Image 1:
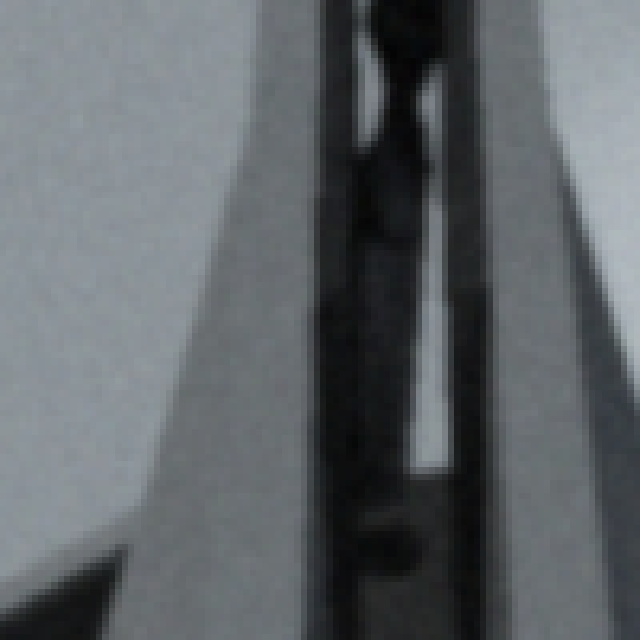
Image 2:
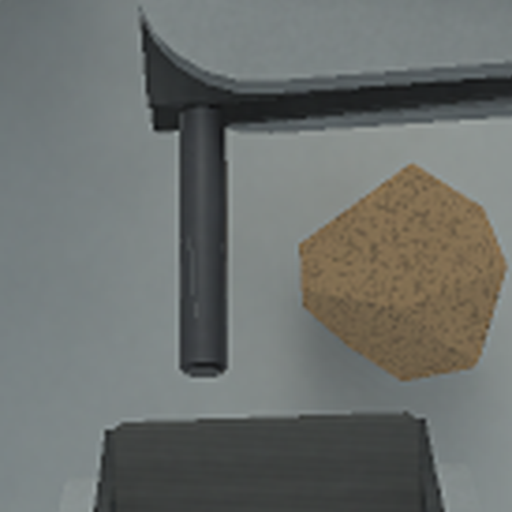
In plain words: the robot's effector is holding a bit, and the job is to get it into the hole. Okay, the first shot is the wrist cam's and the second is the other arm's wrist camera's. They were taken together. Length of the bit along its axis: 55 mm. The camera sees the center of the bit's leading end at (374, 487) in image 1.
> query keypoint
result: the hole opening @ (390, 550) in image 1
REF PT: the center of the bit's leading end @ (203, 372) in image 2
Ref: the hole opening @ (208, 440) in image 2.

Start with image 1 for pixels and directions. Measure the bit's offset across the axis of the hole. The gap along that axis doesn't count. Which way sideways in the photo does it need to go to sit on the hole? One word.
right

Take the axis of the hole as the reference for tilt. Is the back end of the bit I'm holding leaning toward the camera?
Yes.

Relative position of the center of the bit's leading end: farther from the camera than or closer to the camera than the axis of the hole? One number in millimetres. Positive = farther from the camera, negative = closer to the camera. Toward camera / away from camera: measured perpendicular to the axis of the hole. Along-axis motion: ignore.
0.3

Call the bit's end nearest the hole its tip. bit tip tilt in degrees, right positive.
-3.2

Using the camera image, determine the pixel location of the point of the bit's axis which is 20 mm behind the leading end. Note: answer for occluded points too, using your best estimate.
(387, 271)

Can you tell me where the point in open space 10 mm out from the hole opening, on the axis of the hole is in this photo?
(388, 450)

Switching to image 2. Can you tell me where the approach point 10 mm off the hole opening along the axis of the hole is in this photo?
(205, 333)

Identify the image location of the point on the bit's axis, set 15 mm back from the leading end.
(203, 214)

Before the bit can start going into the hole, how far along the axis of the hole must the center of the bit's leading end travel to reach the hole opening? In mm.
6.1 mm

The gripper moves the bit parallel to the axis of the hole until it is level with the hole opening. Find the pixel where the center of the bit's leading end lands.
(205, 438)

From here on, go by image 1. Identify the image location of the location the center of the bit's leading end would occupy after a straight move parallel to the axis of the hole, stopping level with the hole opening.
(375, 547)

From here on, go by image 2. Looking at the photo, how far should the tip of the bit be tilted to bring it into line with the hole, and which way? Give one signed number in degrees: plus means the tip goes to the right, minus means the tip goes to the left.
1.6°

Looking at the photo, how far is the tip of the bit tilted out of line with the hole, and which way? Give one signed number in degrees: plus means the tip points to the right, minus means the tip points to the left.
-1.6°
